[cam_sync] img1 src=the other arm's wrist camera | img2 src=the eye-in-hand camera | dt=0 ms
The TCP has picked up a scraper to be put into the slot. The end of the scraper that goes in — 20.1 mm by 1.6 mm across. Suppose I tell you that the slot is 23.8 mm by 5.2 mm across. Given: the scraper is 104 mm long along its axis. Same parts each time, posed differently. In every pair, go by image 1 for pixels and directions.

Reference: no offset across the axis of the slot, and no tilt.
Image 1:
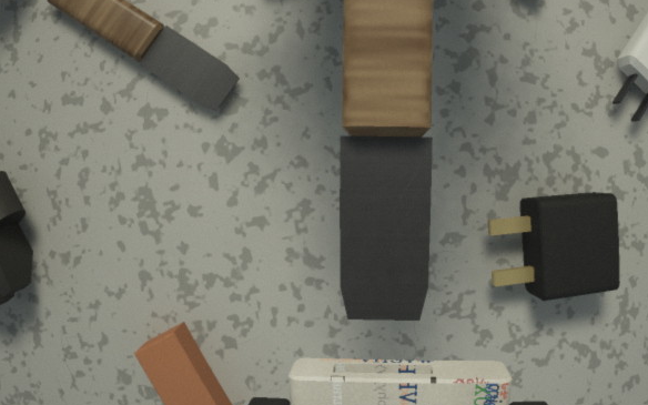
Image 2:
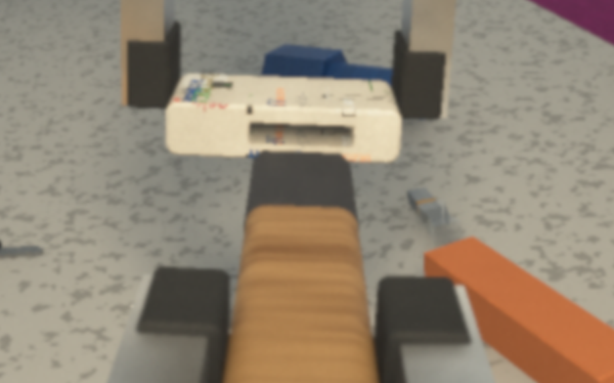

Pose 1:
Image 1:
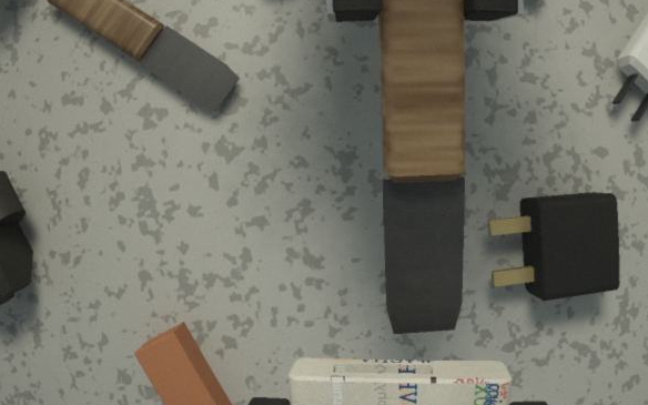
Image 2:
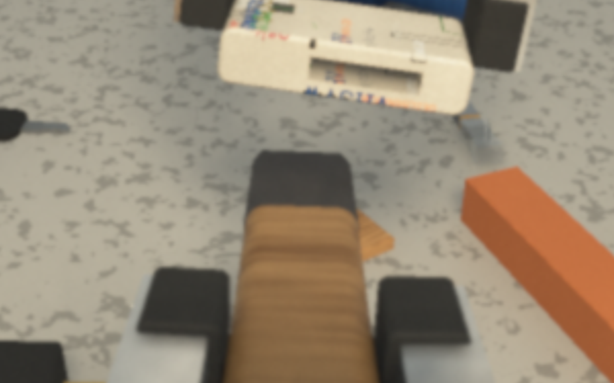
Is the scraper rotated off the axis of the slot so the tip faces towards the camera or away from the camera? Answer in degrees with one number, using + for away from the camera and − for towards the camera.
9

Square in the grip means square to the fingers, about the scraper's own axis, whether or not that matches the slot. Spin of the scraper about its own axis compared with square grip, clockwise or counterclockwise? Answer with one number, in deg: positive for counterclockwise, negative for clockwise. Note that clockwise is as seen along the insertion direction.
0

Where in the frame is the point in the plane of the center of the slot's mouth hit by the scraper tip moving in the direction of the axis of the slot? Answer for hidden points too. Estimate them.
x=423, y=342

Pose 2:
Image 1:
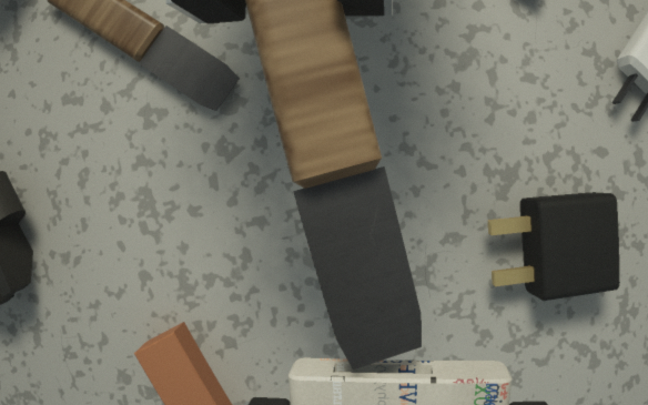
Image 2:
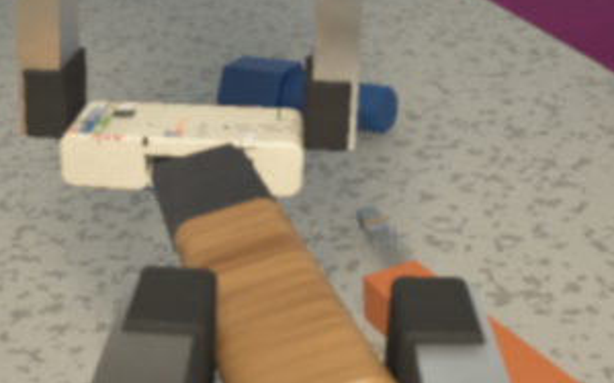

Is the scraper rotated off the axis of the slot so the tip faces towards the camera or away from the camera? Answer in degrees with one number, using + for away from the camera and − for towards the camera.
0

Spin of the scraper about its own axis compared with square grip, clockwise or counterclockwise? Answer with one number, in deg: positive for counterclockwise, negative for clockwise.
15

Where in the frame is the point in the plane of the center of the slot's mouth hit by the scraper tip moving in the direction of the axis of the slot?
x=387, y=376
